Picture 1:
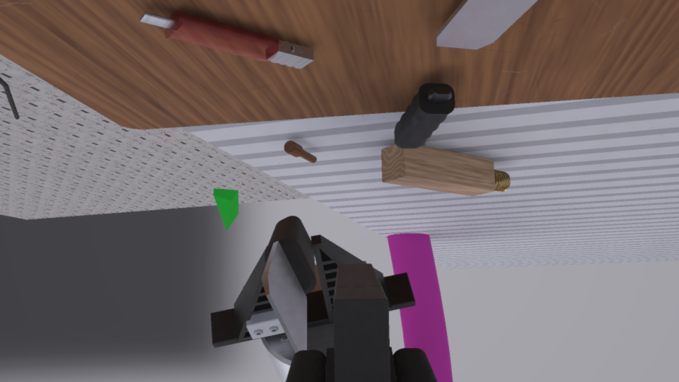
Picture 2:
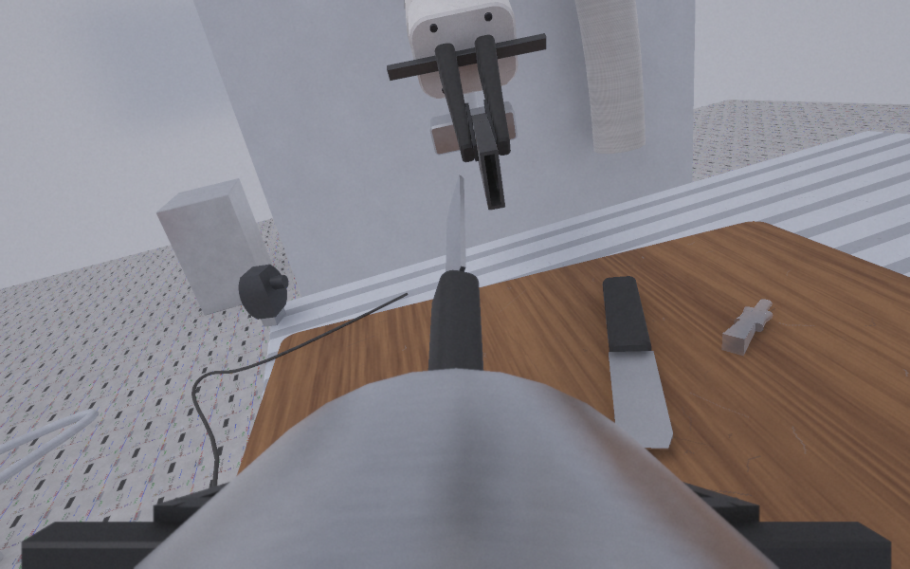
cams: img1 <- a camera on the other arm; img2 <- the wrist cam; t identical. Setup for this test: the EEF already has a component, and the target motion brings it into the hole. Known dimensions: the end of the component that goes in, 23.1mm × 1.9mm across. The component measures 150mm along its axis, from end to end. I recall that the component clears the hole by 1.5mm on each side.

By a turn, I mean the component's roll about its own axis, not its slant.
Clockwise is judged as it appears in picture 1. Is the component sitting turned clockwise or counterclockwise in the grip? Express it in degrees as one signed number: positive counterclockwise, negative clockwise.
15
